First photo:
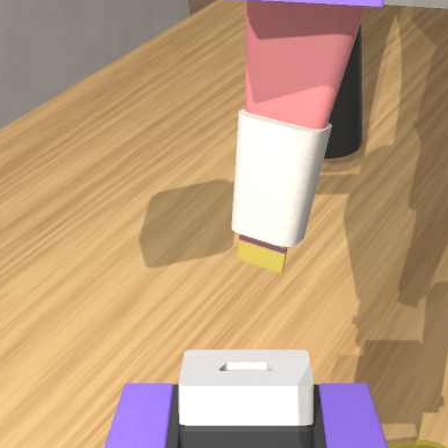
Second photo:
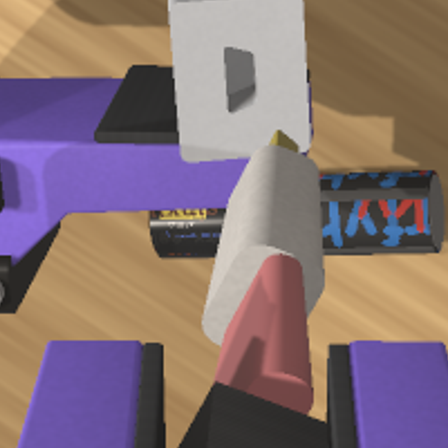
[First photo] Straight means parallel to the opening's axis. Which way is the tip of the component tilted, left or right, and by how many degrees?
Left, 8 degrees

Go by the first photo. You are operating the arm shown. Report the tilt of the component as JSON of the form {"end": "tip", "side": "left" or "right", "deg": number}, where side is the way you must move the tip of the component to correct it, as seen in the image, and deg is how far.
{"end": "tip", "side": "right", "deg": 8}

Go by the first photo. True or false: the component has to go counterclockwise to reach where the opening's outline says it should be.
True.

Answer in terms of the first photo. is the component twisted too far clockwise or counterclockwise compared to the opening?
clockwise

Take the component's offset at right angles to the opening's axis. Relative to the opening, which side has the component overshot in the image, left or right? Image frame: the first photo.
Right

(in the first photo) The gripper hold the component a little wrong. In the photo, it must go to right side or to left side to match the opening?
Left side

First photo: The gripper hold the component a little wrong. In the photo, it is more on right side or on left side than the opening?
Right side

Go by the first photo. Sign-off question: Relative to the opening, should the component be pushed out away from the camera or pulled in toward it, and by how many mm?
In toward the camera, 2 mm

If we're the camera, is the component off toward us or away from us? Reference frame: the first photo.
away from us

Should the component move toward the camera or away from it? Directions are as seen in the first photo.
toward

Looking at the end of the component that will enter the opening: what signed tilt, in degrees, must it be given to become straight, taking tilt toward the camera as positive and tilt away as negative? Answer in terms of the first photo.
9°

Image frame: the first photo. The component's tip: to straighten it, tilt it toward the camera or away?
Toward, by 9°.

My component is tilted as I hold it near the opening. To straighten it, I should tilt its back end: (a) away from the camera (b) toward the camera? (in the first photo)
a
